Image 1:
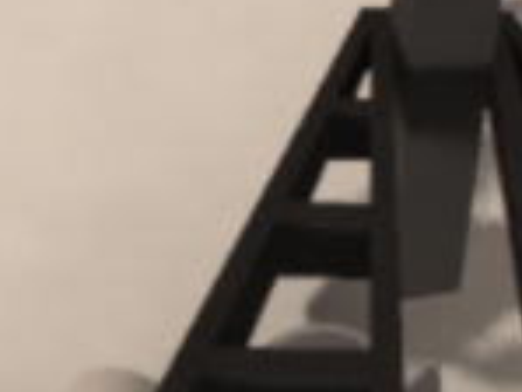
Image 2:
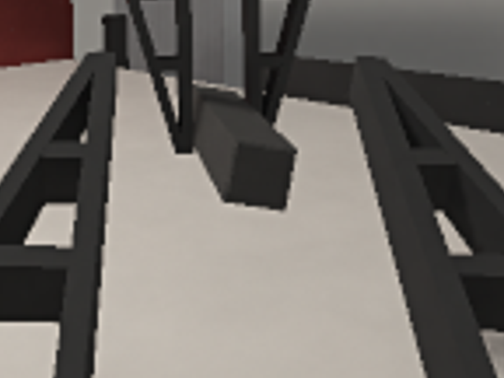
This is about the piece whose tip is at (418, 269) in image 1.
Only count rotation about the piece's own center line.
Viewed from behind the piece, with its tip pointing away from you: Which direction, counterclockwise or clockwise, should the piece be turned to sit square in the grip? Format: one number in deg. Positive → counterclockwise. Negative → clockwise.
-12
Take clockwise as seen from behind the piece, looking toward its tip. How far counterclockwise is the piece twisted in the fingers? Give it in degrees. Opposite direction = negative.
12
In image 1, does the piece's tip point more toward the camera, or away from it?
away
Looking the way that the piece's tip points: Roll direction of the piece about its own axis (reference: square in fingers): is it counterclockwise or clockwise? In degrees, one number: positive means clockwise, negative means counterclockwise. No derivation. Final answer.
-12
